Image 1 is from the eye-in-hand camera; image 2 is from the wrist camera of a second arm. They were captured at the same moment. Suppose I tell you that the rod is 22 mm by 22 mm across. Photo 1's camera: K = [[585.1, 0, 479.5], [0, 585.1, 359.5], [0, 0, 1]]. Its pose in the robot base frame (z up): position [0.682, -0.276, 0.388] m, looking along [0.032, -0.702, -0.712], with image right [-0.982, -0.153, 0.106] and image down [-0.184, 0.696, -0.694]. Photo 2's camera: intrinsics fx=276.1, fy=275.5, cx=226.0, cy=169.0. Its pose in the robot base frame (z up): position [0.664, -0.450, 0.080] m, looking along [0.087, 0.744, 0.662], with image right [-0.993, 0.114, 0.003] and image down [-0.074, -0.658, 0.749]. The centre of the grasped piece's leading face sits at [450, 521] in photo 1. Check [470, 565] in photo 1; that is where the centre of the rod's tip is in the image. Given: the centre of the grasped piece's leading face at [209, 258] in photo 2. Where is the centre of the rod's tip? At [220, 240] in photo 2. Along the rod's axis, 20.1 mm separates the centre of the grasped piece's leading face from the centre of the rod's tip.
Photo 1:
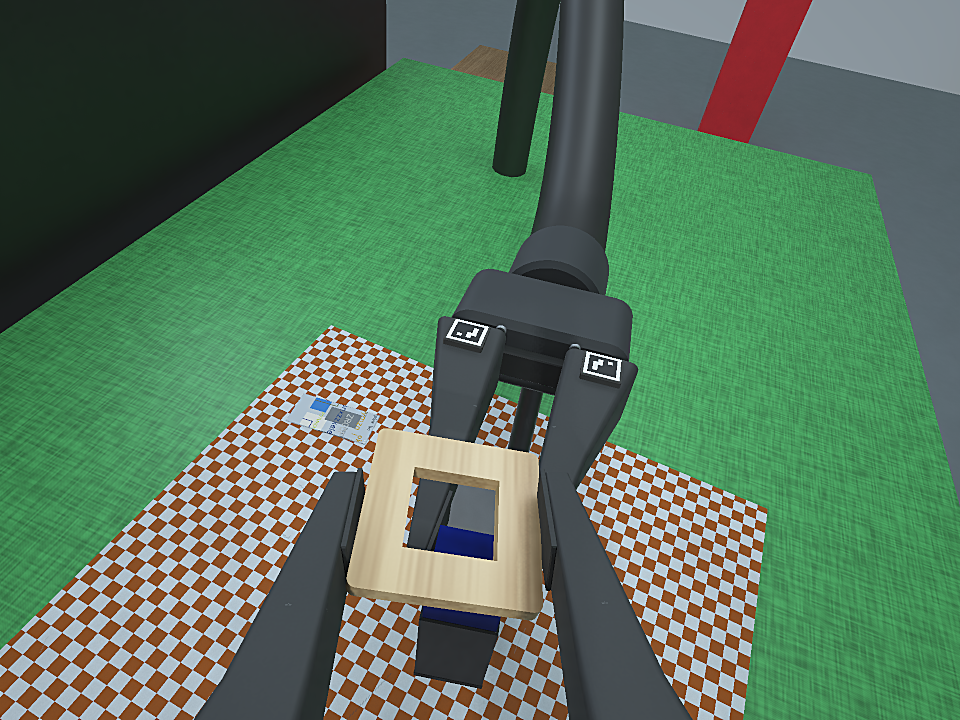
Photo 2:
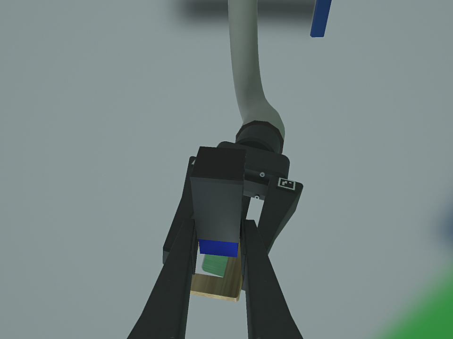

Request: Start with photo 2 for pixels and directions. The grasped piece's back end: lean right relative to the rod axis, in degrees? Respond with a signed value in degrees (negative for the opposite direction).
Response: 6
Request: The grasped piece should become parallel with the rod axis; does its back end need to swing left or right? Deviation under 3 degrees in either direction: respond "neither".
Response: left
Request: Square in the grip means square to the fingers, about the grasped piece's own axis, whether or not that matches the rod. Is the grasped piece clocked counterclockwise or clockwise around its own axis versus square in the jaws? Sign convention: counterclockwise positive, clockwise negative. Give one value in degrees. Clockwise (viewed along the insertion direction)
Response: -4
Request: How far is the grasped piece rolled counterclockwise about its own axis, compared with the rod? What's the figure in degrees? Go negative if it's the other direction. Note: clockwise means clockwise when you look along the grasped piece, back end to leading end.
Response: 6
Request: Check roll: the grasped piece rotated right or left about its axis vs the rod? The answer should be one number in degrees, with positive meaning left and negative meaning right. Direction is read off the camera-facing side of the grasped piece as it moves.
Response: 6
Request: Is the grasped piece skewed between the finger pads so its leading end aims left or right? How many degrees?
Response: Unclear from this view: somewhere between 22 degrees left and 11 degrees right. A closer look or another angle would help.
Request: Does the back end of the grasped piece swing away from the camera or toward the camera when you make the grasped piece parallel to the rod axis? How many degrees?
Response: away, 2 degrees
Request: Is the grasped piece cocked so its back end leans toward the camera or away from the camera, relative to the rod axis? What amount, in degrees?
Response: toward, 2 degrees
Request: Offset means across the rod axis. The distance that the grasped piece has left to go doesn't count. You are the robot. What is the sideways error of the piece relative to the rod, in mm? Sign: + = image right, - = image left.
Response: -7 mm
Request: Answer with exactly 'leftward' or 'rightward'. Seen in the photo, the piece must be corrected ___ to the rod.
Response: rightward
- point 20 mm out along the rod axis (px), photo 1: [477, 529]
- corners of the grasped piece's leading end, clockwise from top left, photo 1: [378, 437], [533, 463], [537, 622], [343, 595]
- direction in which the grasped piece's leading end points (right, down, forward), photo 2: [-0.10, -0.78, -0.62]
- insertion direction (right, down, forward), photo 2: [0.00, -0.77, -0.64]
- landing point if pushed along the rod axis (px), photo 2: [208, 239]
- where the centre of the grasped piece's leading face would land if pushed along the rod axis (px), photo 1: [445, 558]
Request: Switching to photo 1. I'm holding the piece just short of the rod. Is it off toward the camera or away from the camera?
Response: It's off away from the camera.
